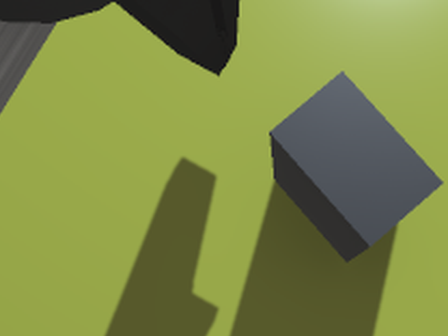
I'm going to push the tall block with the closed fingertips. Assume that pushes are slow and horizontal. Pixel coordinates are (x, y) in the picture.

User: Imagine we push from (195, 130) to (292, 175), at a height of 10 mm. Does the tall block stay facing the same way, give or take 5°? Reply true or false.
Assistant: true
